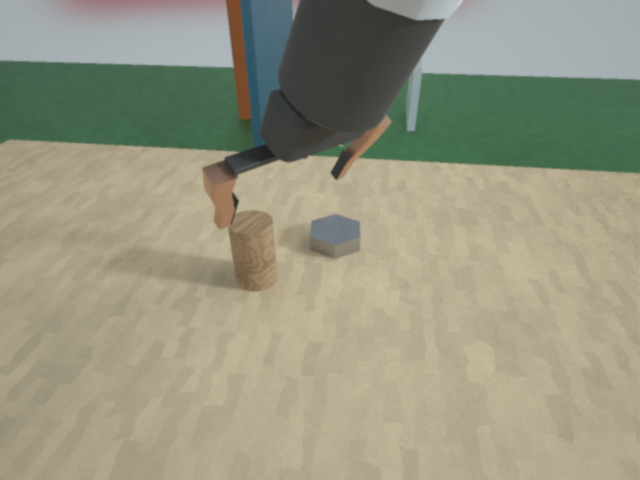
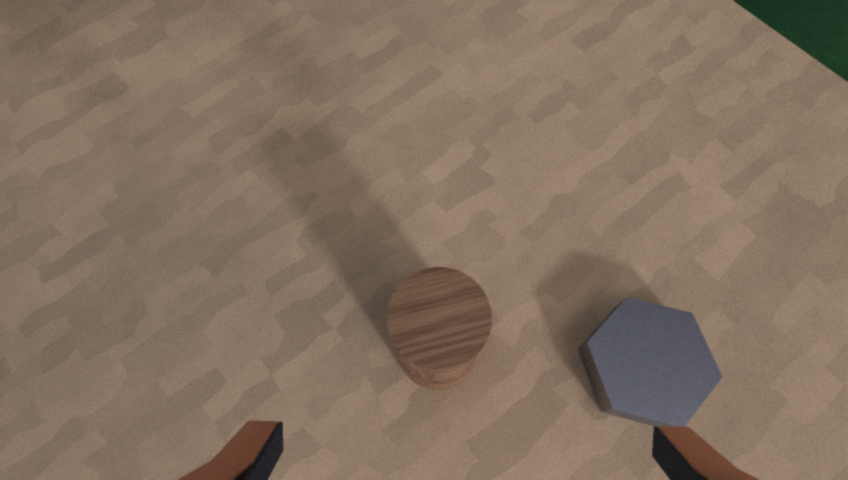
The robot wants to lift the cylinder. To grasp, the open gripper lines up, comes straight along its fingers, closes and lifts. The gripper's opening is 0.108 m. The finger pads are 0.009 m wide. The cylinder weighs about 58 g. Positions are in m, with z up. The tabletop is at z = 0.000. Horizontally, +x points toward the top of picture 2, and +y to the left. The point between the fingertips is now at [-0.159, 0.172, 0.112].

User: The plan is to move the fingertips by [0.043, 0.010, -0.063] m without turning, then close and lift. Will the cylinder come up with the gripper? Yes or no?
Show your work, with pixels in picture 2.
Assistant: Open fingertips: [307, 336] and [556, 338]
Their height above the table: 0.049 m
Way in: clear.
The fingers overlap it by 0.025 m from their tips.
Width at the pads: 0.042 m
Once gripped, the pads press on it head-on.
Weight: about 58 g
Center of mass: [438, 334]
The pads can hold that.
Answer: Yes

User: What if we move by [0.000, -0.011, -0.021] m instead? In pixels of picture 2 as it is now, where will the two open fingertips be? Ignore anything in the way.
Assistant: [333, 437] and [662, 442]

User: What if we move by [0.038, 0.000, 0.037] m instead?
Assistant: [260, 274] and [684, 278]

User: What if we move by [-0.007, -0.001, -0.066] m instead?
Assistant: [327, 458] and [594, 462]
